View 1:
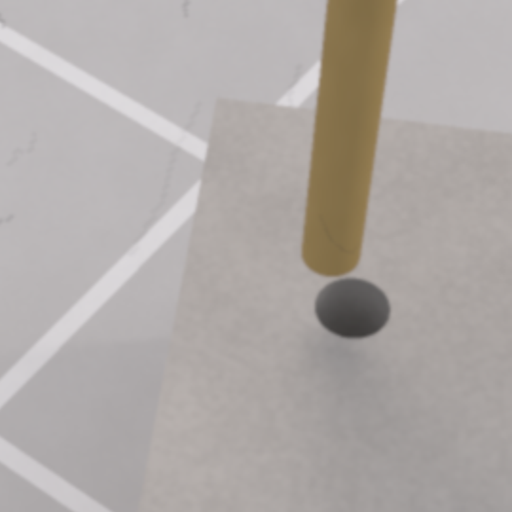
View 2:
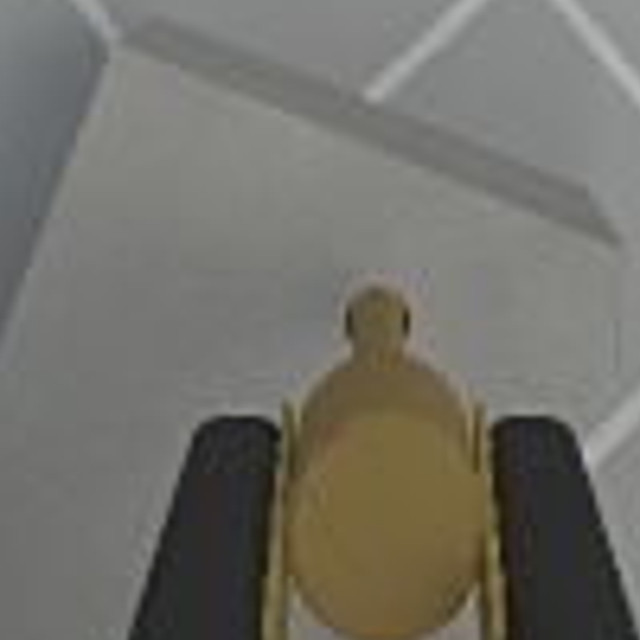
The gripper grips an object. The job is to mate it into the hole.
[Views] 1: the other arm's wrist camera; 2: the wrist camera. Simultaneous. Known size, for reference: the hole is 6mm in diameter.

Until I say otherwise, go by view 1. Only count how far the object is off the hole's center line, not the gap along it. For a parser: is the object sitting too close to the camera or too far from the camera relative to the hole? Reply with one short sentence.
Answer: It is too close to the camera.
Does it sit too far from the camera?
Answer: No.
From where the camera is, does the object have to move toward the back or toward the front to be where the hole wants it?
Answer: back
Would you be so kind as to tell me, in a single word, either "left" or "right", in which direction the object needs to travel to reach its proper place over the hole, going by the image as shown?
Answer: right
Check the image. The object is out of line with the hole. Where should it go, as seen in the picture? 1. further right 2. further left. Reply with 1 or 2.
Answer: 1
